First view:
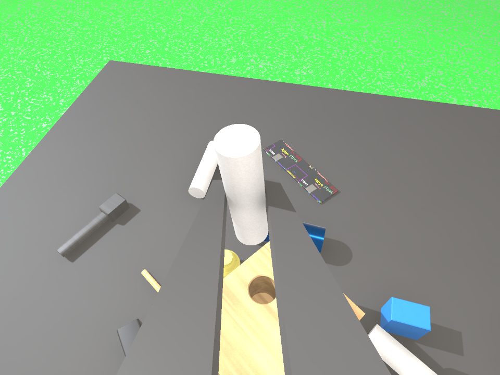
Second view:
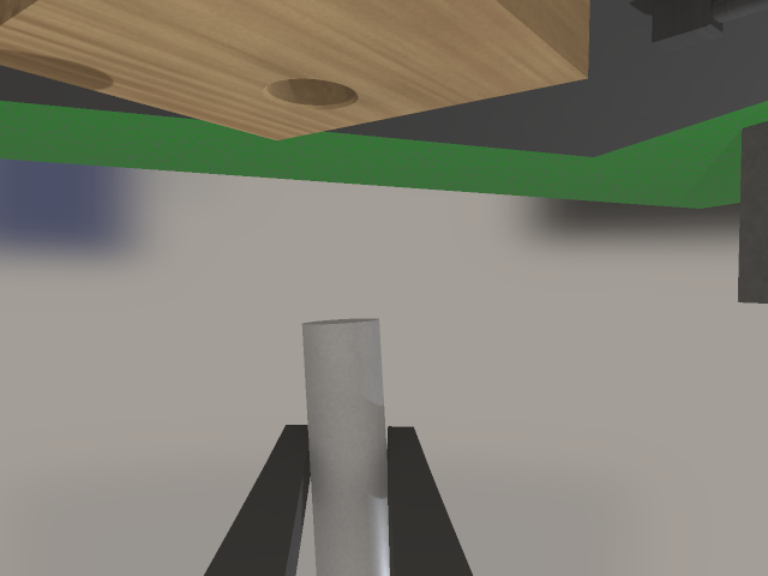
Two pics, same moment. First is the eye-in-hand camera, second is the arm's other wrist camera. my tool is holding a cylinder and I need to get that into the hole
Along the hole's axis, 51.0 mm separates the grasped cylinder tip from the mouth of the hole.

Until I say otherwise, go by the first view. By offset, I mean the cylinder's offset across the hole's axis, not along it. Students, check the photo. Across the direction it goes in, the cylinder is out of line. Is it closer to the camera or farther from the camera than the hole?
Farther
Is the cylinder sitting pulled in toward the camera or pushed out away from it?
Pushed out away from the camera, 15 mm.
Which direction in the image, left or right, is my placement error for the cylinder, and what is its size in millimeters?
Left, 8 mm
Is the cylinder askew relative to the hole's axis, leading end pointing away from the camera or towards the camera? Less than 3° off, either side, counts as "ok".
ok
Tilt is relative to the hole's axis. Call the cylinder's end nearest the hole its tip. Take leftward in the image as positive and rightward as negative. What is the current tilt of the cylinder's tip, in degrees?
-4.5°
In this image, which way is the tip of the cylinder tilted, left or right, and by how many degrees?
Right, 4.5 degrees
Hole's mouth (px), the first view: [263, 289]
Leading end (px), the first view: [251, 230]
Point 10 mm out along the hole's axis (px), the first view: [263, 283]
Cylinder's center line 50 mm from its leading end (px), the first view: [242, 175]
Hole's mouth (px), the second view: [311, 95]
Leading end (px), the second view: [340, 321]
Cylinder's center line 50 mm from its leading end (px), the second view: [352, 521]
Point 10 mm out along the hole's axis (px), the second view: [310, 140]
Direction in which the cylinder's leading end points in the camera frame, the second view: [-0.06, -1.00, 0.00]
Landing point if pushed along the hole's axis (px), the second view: [345, 116]
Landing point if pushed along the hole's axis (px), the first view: [252, 267]
